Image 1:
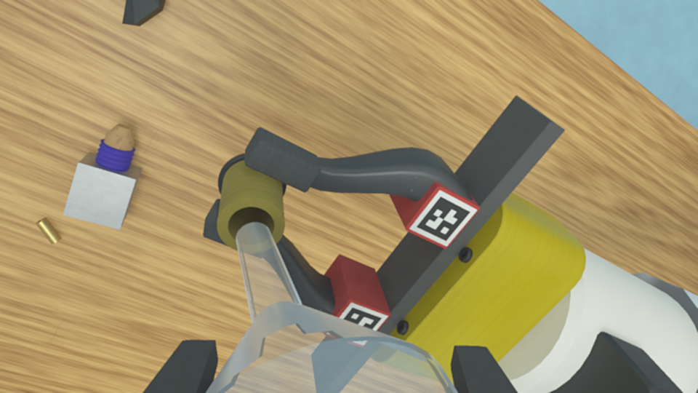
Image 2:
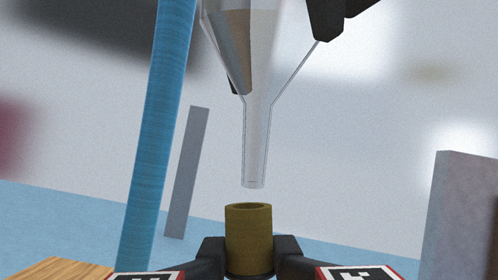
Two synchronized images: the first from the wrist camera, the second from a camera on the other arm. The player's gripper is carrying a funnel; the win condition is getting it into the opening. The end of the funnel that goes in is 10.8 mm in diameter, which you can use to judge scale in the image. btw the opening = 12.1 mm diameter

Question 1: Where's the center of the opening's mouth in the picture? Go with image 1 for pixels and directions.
(251, 226)
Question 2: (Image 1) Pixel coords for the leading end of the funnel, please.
(253, 236)
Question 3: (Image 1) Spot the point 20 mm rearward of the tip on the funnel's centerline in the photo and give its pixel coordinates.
(269, 288)
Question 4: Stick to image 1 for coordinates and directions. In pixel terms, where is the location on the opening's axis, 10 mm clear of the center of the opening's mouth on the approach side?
(250, 248)
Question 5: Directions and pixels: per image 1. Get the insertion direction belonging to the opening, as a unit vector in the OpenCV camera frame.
[-0.15, -0.50, 0.85]
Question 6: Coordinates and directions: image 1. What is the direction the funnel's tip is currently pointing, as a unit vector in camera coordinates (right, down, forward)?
[-0.33, -0.49, 0.81]
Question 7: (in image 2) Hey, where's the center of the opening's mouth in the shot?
(248, 205)
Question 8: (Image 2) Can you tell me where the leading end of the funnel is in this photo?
(252, 185)
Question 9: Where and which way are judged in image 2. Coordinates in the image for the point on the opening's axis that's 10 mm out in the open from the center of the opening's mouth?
(247, 179)
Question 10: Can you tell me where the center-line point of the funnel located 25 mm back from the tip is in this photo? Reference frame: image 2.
(257, 119)
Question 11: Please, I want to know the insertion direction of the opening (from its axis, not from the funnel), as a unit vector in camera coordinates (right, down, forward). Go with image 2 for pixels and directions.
[0.03, 1.00, -0.04]
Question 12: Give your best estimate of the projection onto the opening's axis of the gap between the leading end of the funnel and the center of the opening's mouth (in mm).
7.4
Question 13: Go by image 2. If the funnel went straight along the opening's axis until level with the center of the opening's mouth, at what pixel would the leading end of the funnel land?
(253, 205)
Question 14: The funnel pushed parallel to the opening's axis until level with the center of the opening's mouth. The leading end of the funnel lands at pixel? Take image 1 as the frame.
(253, 220)
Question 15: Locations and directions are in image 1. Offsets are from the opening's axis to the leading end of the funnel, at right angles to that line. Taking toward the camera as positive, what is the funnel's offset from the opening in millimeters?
1.8 mm
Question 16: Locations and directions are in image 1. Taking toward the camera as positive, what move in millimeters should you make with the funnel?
-1.8 mm
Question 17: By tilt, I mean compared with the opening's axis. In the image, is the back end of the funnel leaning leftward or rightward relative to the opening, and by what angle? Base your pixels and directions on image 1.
Rightward, 10.7°
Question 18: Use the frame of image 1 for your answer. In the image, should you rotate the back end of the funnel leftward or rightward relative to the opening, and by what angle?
Leftward, 10.7°
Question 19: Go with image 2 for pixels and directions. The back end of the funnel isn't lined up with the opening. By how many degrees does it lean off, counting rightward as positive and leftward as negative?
+5.3°
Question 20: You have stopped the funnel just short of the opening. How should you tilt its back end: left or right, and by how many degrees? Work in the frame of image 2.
Left, 5.3°
